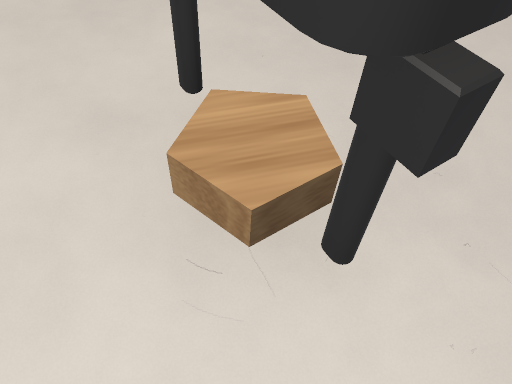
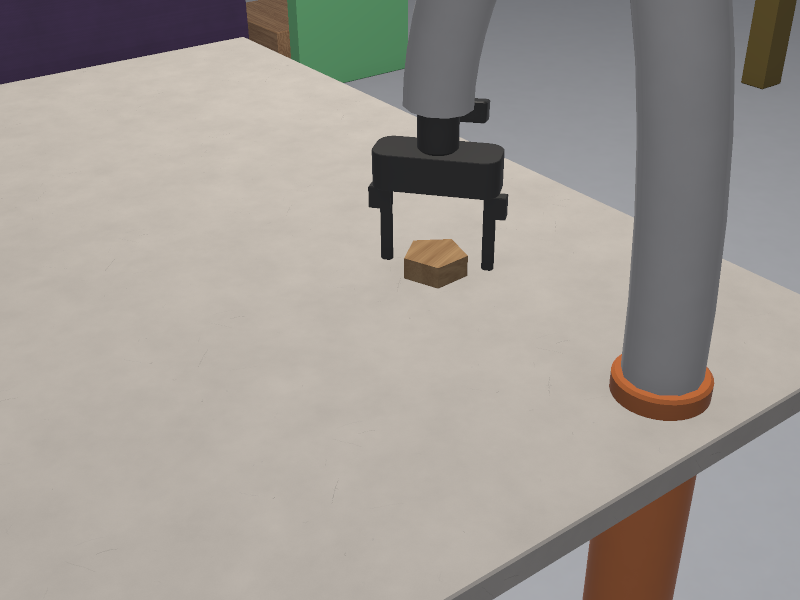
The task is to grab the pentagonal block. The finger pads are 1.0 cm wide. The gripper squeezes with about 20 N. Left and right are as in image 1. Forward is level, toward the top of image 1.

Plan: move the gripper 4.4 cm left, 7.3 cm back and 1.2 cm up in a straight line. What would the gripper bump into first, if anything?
Nothing
